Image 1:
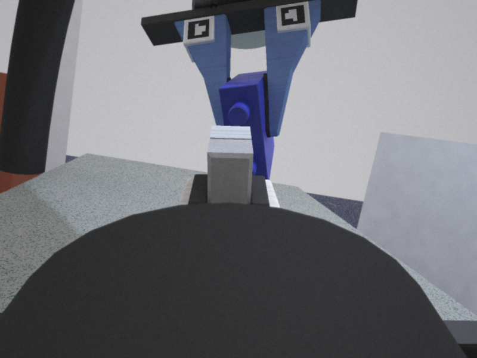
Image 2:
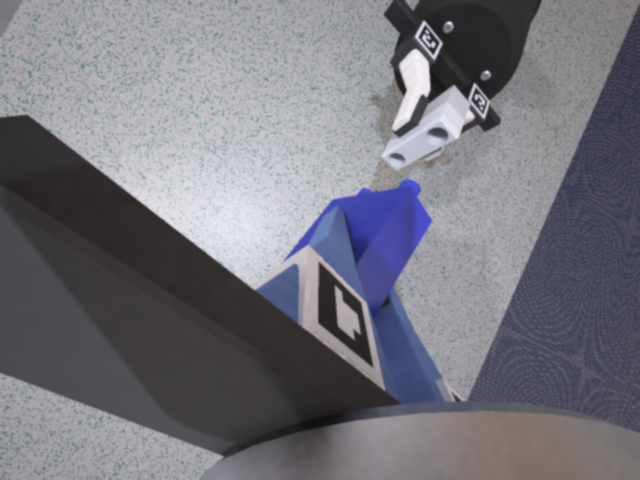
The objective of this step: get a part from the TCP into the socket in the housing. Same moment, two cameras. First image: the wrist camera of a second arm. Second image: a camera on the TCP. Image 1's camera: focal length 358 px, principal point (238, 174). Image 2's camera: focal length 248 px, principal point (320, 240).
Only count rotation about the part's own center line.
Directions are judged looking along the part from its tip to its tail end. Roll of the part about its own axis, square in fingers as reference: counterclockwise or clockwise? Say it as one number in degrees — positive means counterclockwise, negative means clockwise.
0

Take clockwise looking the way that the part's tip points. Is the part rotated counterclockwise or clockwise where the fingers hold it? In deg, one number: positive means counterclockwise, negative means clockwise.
0

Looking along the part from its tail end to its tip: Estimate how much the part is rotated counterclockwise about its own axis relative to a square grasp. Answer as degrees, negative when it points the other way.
0
